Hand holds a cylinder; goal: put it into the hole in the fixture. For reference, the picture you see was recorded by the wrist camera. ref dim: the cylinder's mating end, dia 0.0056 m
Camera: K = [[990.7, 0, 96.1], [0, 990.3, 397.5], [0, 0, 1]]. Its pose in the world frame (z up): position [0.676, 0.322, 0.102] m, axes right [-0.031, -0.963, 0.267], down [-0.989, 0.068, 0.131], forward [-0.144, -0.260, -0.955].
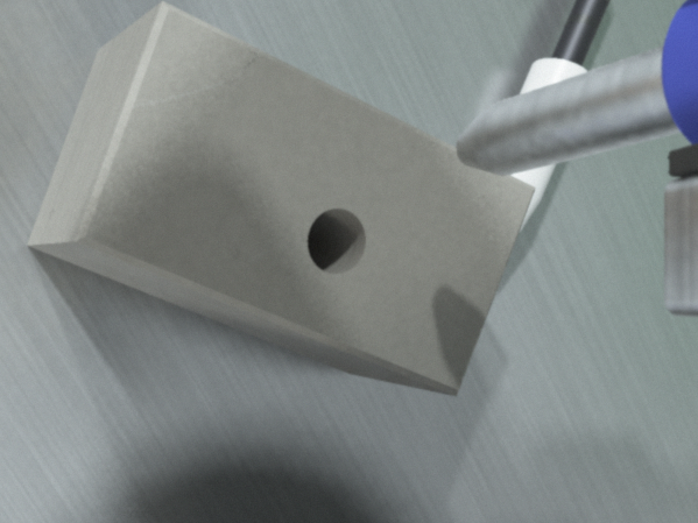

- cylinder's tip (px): (469,149)
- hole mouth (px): (336,241)
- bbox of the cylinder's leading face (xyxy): [455, 131, 482, 166]
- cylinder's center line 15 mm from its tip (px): (639,99)
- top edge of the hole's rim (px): (334,208)
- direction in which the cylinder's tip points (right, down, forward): [-0.41, -0.01, 0.91]
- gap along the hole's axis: 11.1 mm
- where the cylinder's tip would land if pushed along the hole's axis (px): (392,162)

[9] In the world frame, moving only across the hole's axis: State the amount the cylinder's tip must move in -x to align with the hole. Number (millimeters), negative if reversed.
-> 6.9

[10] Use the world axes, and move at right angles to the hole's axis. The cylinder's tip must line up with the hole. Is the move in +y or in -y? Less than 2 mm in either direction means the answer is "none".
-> +y

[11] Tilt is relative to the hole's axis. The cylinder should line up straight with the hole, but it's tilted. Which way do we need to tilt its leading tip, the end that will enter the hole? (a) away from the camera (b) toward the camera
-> a

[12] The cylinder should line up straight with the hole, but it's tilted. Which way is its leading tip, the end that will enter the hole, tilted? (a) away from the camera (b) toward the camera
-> b

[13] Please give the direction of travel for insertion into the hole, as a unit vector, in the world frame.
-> [0.00, 0.00, -1.00]

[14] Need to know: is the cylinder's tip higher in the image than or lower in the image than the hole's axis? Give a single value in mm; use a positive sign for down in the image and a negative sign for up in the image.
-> -6.5

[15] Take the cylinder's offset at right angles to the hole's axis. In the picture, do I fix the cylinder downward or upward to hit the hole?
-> Fix it downward in the picture.

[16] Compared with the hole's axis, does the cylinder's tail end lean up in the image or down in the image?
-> up

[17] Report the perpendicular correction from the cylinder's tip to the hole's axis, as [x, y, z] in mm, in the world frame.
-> [-6.9, 5.6, 0.0]

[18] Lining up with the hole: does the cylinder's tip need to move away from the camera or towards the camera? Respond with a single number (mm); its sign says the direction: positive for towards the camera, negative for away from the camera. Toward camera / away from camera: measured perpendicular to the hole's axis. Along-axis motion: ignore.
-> 6.1

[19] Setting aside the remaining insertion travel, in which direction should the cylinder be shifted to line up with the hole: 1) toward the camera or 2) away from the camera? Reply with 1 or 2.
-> 1
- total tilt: 11 degrees
